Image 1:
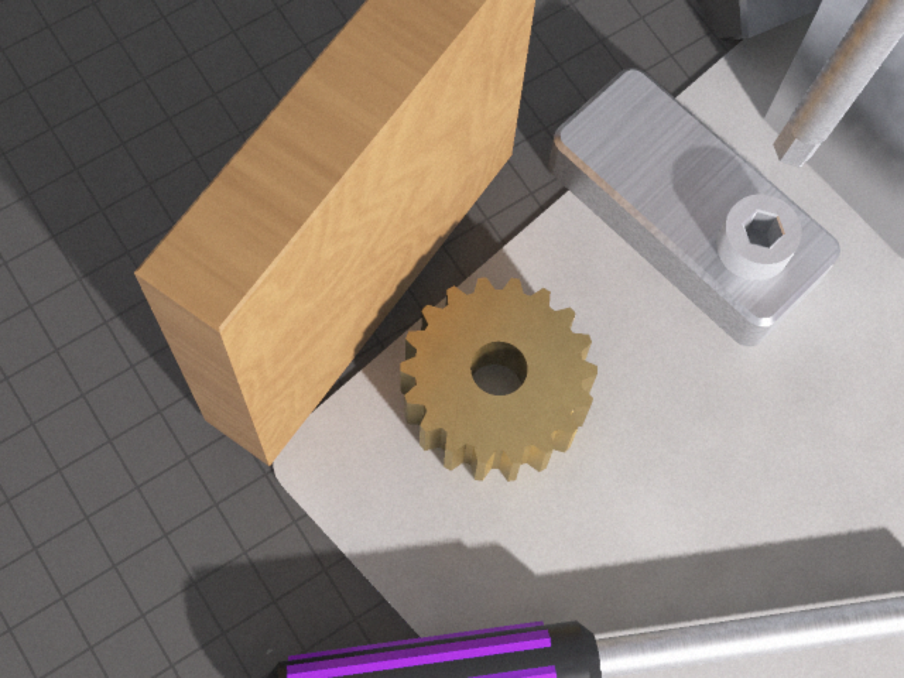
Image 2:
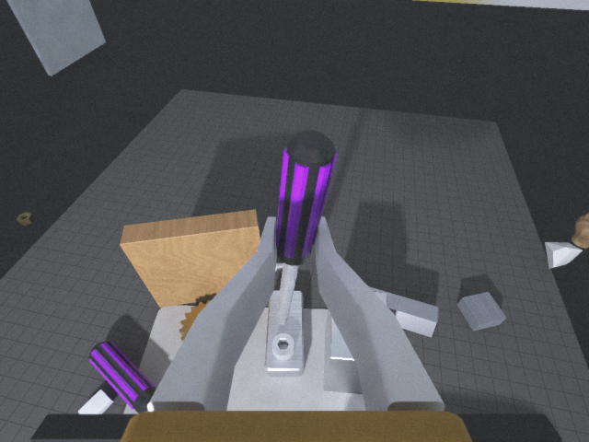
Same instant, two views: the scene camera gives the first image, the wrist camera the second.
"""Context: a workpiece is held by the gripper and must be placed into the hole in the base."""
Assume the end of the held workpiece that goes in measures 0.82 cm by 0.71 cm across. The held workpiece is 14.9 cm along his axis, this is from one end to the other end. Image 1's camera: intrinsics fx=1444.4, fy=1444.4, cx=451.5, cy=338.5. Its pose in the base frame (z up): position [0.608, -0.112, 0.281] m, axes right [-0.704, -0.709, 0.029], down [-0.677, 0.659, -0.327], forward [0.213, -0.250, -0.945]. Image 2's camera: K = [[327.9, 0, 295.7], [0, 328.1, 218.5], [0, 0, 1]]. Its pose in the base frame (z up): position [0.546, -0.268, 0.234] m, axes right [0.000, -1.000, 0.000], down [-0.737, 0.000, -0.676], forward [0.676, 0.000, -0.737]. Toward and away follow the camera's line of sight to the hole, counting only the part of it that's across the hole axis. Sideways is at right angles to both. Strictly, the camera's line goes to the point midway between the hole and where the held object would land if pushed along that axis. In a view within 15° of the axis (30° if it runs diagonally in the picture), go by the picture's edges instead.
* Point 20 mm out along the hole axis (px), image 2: (282, 333)

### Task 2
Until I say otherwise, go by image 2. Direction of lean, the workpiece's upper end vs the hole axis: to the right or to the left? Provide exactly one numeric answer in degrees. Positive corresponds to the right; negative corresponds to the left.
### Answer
6

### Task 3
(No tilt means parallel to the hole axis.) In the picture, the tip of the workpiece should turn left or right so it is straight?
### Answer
right
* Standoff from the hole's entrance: 34.3 mm
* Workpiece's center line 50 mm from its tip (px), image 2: (287, 283)
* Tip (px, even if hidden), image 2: (281, 319)
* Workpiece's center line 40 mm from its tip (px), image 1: (869, 39)
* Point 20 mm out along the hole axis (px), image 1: (785, 191)

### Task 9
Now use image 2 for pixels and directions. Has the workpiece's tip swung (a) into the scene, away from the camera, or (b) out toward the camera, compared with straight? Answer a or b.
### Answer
a

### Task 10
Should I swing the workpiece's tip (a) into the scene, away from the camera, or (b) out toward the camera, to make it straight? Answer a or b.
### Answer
b
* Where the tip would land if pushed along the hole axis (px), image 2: (283, 340)
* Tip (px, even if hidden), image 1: (791, 151)
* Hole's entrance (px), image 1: (763, 229)
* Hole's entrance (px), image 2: (283, 344)

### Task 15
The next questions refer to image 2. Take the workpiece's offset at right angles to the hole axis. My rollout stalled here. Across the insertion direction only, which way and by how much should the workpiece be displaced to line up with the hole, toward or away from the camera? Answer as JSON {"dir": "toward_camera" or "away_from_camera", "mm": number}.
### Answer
{"dir": "toward_camera", "mm": 3.1}

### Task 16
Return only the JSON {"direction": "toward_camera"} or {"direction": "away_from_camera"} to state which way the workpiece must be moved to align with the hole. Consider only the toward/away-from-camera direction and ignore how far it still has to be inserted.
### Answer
{"direction": "toward_camera"}
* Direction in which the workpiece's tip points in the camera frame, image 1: [-0.13, 0.37, 0.92]
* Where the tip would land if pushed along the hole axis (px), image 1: (753, 220)

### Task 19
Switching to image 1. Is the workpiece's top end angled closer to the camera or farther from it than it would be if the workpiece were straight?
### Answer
It's angled farther from the camera.

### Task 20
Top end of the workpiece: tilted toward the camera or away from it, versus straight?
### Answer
Away
